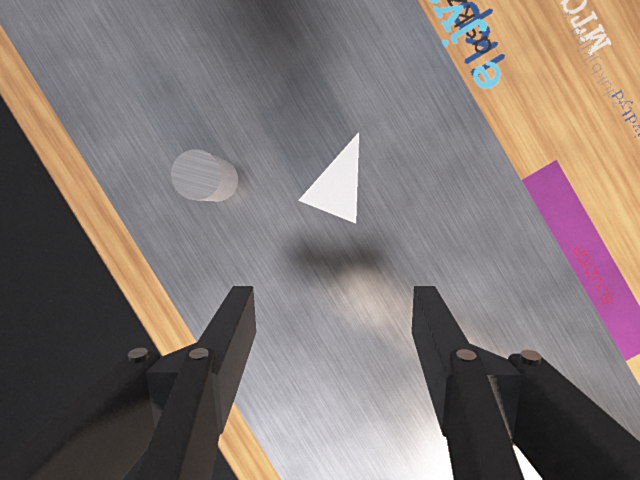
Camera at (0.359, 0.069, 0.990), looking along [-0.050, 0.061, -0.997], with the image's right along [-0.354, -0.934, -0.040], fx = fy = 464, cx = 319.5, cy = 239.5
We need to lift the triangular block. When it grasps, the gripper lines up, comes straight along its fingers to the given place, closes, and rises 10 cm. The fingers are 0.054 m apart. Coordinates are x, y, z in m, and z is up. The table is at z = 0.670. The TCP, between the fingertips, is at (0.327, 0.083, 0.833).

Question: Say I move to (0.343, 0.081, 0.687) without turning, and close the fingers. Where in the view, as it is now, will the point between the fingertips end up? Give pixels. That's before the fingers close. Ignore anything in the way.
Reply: (330, 238)

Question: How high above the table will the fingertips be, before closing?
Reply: 0.017 m

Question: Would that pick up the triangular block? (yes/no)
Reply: no
